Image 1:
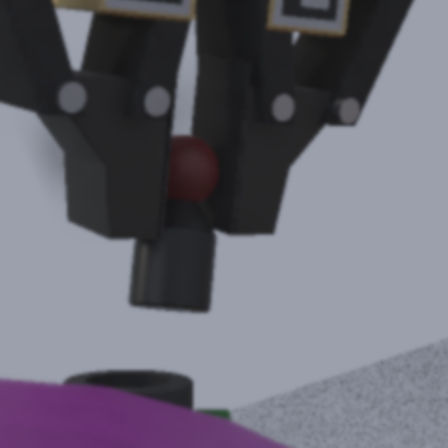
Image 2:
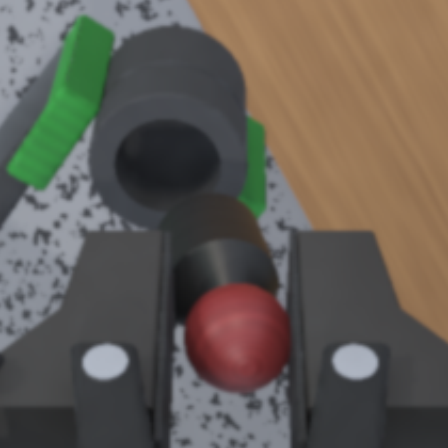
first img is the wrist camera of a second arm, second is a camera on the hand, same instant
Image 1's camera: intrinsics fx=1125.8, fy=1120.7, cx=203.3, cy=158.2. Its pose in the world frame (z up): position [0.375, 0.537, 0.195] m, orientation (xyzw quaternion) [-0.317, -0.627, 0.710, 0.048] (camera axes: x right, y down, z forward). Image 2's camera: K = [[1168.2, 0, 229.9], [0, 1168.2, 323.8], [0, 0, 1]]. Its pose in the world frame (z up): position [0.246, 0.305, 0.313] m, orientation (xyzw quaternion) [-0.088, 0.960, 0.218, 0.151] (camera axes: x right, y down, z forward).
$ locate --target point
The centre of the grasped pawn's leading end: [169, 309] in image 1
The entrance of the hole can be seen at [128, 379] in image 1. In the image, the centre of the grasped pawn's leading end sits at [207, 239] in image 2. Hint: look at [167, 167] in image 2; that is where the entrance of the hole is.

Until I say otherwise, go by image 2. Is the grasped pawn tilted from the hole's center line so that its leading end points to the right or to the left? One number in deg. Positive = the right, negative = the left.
-9
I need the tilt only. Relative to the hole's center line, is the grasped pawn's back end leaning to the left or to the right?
Right
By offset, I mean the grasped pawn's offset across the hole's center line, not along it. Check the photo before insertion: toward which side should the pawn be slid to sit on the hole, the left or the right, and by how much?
The left, 5.9 mm
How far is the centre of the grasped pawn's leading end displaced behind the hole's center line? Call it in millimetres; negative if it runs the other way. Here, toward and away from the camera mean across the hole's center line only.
3.6
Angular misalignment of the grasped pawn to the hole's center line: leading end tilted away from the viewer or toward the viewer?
Away
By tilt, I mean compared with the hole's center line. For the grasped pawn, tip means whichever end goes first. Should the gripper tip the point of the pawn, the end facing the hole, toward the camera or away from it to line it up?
Toward the camera
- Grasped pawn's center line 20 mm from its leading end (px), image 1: [179, 194]
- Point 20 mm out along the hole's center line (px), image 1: [128, 262]
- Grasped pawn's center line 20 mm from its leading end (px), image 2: [232, 319]
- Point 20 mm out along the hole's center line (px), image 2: [161, 248]
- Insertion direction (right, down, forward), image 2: [0.00, -0.61, 0.79]
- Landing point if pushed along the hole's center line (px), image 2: [208, 191]
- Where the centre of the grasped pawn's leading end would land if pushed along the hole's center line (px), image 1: [168, 380]
